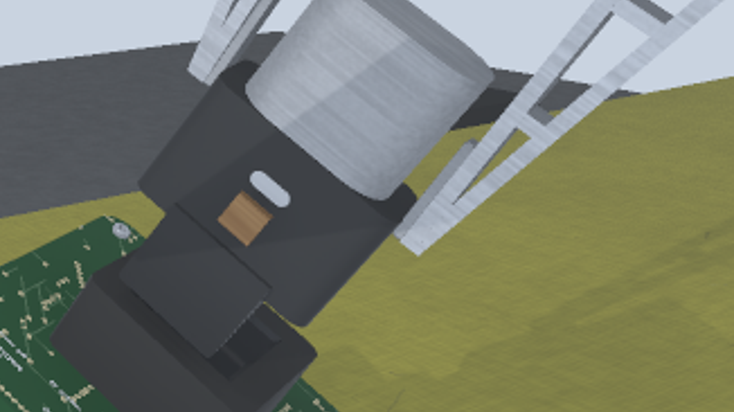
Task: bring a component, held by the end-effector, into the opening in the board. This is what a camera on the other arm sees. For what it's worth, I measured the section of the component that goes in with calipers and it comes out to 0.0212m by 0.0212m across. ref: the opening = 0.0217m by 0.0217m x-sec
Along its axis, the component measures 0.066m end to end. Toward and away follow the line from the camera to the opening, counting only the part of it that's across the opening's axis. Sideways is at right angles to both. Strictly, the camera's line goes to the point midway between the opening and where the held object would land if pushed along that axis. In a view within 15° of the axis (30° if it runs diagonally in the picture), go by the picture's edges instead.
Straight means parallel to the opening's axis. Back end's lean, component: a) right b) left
a
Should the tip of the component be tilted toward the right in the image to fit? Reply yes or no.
yes
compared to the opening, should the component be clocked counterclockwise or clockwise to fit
clockwise
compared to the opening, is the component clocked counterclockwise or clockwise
counterclockwise
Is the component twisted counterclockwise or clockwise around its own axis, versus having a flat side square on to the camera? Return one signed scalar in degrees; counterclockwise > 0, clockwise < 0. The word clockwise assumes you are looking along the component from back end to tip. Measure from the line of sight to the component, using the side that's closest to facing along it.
-4
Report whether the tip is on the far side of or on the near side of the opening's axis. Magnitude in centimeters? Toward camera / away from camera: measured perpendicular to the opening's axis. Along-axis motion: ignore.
near side, 0.5 cm
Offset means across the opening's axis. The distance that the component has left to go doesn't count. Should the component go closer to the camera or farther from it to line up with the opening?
Farther
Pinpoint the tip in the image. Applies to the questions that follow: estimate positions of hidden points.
(183, 298)
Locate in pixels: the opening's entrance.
(207, 315)
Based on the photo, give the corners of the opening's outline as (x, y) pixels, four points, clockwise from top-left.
(136, 292), (188, 260), (276, 338), (228, 376)
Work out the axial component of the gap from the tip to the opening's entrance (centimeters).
0.3 cm
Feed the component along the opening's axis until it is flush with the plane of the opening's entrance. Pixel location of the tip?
(175, 308)
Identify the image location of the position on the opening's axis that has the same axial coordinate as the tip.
(214, 305)
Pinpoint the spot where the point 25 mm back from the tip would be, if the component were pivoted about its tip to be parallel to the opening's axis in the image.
(256, 199)
